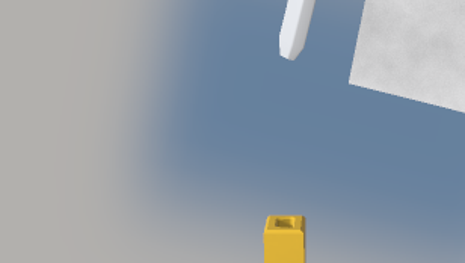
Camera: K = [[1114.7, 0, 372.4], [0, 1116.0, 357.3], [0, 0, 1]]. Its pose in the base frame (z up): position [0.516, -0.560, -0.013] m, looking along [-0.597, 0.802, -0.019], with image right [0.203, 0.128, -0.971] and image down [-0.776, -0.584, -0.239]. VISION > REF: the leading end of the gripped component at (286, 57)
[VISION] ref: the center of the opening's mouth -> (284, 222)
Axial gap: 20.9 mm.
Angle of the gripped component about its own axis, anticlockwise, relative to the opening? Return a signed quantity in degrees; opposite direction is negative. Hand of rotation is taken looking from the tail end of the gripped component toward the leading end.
30

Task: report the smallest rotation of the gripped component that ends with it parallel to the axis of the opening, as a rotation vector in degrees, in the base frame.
[4, -15, -1]
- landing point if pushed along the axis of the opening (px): (289, 229)
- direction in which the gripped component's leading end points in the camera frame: [-0.27, 0.89, 0.36]

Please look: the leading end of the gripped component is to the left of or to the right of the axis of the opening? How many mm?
right, 0.6 mm

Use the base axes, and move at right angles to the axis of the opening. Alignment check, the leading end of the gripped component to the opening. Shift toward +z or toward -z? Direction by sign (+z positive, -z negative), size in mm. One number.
1.1

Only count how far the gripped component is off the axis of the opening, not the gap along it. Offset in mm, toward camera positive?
3.8 mm

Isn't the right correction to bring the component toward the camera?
No

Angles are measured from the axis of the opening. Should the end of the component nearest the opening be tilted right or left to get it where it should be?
right

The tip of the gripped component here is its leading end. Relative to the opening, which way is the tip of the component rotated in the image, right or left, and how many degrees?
Left, 15 degrees

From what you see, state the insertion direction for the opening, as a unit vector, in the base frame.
[-0.94, -0.25, -0.22]
